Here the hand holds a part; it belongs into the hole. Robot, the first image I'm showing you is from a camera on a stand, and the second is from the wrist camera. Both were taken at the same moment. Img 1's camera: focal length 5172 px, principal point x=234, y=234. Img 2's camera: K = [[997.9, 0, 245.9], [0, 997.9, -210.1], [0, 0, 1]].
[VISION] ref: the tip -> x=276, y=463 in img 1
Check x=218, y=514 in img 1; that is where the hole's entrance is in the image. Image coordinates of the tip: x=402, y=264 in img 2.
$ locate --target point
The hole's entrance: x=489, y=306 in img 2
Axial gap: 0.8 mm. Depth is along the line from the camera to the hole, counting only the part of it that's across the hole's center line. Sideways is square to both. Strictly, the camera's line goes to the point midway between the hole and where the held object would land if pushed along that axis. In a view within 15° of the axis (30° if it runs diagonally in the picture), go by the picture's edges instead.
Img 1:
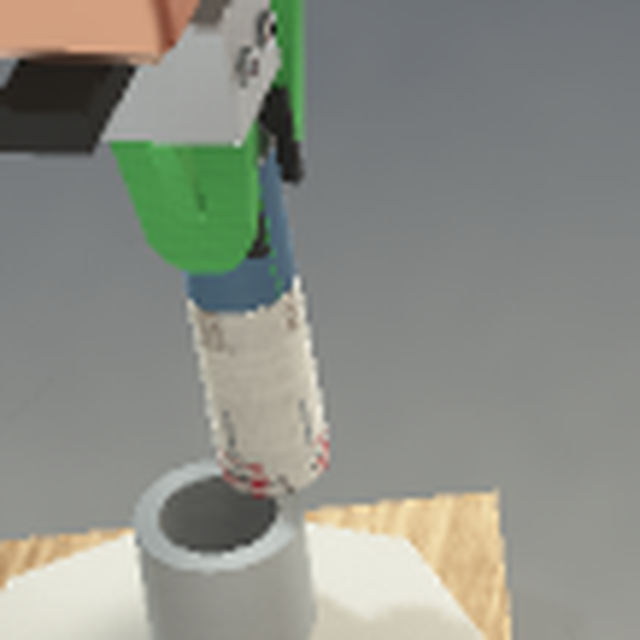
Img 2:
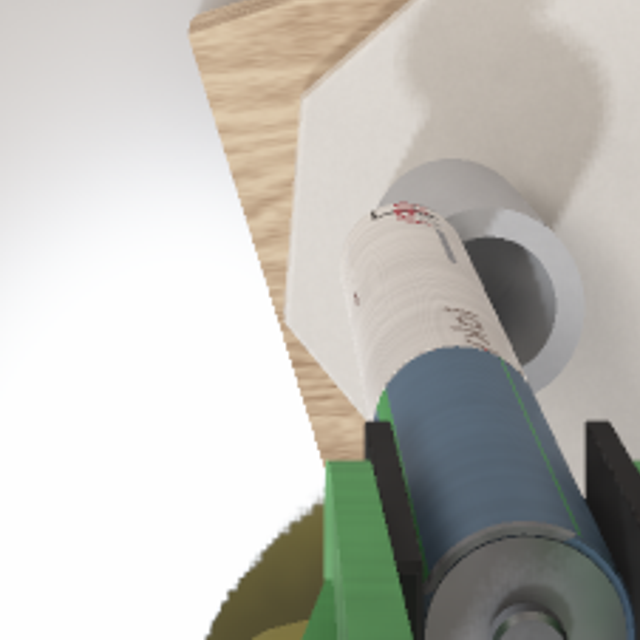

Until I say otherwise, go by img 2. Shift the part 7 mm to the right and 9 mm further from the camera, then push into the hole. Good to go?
No. Swing the part's back end 3° to the right and 2° nearer to the camera, pivoting on its tip. Then make that move, and slide it straight in.
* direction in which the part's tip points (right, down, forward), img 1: [0.15, 0.81, 0.57]
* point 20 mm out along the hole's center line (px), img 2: x=546, y=402
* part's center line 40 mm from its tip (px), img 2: x=487, y=522
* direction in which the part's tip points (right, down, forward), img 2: [0.00, 0.00, 1.00]
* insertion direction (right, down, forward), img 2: [-0.03, 0.06, 1.00]
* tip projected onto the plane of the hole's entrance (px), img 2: x=401, y=261
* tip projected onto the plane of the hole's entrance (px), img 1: x=276, y=468
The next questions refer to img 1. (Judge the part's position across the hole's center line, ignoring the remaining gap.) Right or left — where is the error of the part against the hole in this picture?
Right
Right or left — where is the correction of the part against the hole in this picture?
Left
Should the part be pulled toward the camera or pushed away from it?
pulled
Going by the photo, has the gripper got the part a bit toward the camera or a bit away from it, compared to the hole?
A bit away from the camera, 8 mm.
